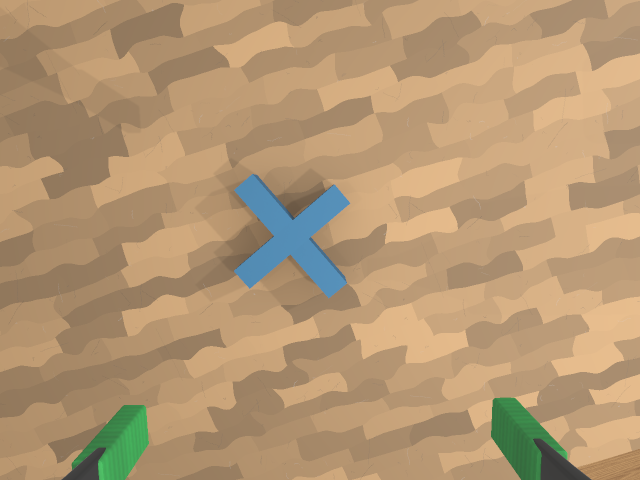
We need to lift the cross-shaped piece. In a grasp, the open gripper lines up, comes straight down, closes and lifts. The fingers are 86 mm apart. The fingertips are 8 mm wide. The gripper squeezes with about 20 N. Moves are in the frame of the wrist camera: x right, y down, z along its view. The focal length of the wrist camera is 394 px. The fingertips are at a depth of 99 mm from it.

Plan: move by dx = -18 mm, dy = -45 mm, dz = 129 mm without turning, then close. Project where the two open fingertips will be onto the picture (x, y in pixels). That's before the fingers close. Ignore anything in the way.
(213, 241) and (362, 238)

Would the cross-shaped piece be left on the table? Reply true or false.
true
